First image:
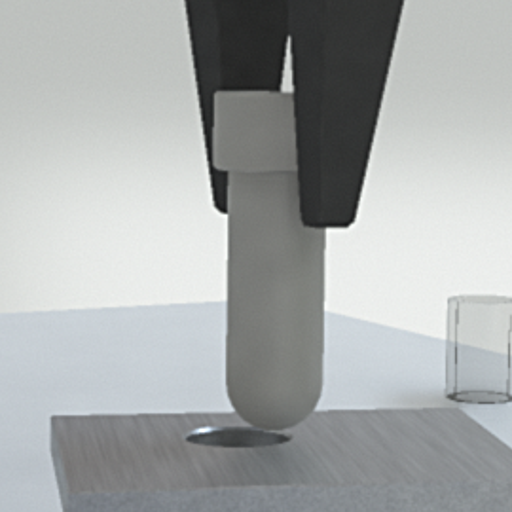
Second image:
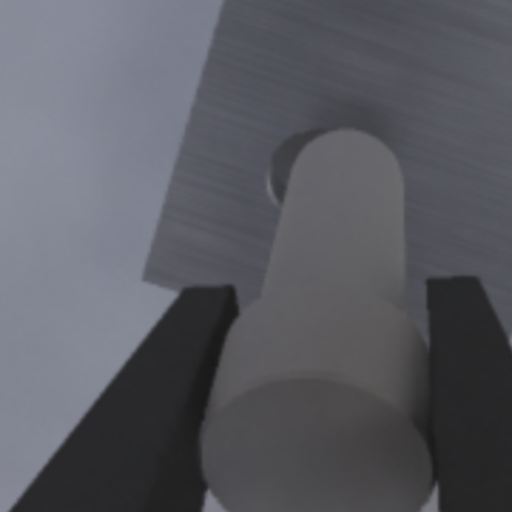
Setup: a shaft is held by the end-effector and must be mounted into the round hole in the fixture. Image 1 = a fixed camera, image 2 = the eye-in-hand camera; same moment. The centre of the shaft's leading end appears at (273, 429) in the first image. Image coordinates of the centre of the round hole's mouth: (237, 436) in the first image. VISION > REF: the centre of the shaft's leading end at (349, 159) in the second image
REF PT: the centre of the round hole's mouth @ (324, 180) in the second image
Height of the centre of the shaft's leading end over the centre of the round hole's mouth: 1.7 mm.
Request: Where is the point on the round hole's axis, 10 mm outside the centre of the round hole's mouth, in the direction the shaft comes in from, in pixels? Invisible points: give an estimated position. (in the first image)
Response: (238, 382)
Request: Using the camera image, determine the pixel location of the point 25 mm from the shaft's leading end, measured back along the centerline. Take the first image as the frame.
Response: (275, 293)
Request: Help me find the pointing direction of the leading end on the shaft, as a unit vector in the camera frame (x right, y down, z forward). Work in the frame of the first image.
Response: [-0.03, 0.99, 0.11]
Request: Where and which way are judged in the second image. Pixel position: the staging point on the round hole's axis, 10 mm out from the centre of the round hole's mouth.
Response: (319, 212)
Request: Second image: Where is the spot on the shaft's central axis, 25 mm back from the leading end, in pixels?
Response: (339, 247)
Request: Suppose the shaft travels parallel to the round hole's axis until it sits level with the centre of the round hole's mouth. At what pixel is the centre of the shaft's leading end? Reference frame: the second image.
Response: (349, 154)
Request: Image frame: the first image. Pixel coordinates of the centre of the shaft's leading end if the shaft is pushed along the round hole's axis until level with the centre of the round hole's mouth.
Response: (273, 438)
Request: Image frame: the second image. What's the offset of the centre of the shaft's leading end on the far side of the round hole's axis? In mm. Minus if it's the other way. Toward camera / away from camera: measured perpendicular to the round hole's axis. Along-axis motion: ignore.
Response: -5.6
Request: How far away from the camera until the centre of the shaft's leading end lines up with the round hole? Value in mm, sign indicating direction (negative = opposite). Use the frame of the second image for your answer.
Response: 5.6
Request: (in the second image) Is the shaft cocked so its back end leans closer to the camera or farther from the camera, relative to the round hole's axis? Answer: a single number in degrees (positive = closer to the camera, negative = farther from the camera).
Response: 0
